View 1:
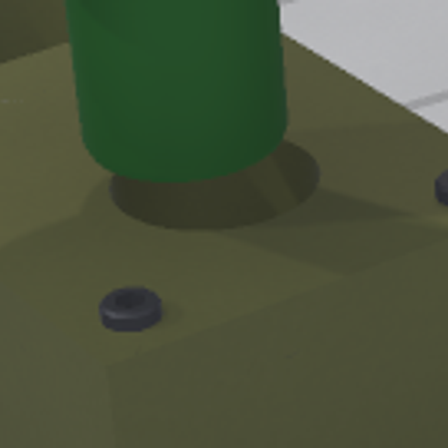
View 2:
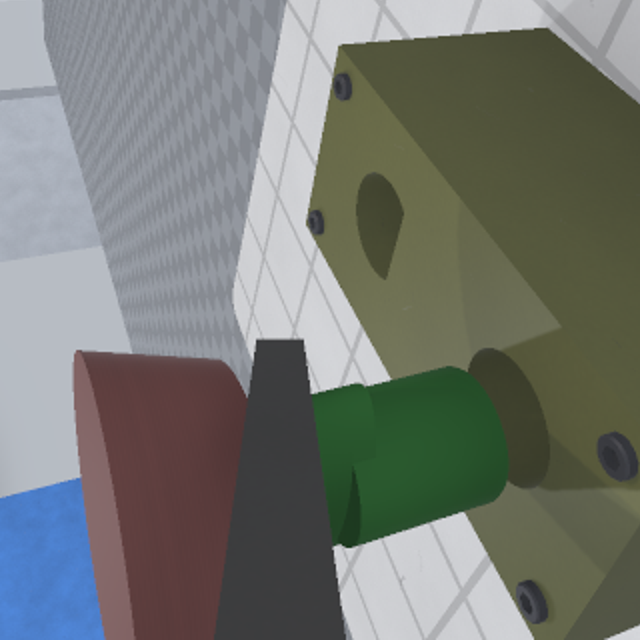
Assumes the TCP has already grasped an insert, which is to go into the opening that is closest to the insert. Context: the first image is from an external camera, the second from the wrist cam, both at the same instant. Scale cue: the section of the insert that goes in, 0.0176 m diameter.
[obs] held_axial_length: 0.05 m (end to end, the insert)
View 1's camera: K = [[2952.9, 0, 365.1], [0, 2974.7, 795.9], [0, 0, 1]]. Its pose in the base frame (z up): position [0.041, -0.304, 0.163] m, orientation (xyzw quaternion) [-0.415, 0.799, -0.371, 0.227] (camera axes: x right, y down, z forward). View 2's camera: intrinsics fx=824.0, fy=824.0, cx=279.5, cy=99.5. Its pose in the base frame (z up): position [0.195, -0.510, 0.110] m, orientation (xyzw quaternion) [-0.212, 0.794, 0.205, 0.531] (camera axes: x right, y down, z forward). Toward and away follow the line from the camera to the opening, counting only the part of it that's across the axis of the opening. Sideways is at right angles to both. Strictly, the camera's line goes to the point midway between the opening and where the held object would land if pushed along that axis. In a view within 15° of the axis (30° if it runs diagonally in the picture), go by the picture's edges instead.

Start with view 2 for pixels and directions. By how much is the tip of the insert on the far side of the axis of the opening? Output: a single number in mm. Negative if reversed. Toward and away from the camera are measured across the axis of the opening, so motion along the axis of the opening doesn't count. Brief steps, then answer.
View 2: leading end at [470, 431], opening at [504, 416]
View 1: leading end at [186, 136], opening at [214, 180]
Let g be the gap along the axis, d the offset away from view 2's camera, and s the offset downward in view 2
s ≈ 0.6 mm
In view 2 it looks 5.0 mm out along the axis: 0.86 g + 0.51 d = 5.0
In view 1 it looks -2.1 mm across the axis (right is positive): -1.0 d + 0.01 s = -2.1
Solving: g = 4.6 mm, d = 2.1 mm
Final answer: 2.1

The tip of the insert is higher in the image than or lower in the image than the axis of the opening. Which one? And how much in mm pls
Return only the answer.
lower, 0.6 mm
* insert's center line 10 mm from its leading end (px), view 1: [174, 25]
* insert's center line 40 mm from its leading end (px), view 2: [183, 513]
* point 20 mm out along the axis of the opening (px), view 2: [373, 453]
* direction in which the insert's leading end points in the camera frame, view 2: [0.93, -0.10, 0.35]
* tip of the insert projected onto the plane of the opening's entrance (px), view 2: [498, 423]
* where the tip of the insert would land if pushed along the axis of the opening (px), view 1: [191, 185]
